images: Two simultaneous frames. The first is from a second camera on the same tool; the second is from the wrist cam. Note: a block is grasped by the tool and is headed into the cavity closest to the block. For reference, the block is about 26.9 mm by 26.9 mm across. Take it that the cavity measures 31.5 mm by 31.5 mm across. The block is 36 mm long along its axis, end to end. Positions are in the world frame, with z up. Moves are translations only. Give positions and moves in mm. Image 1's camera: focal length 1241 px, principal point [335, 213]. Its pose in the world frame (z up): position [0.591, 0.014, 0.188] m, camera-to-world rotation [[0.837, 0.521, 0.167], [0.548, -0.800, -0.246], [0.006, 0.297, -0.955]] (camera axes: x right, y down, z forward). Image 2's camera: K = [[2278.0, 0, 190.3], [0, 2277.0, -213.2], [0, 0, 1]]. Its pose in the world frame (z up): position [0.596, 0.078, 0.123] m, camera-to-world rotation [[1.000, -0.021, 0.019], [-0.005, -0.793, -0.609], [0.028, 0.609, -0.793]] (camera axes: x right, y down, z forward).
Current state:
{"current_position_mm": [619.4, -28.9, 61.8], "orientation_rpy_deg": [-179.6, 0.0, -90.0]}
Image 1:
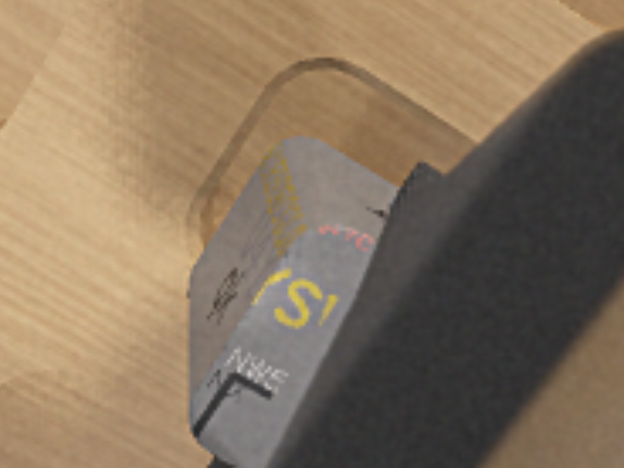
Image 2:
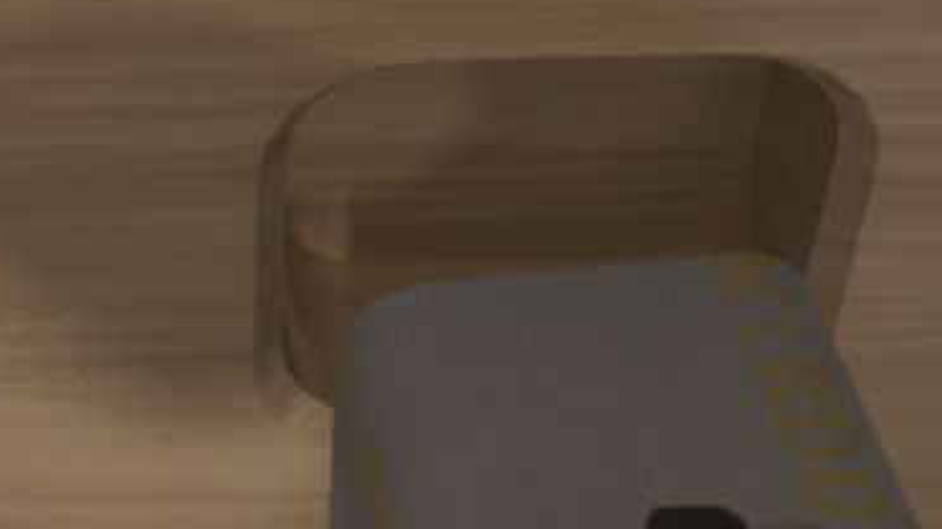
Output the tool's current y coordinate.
-28.9

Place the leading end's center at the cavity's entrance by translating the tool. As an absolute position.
[619.7, -23.9, 54.4]
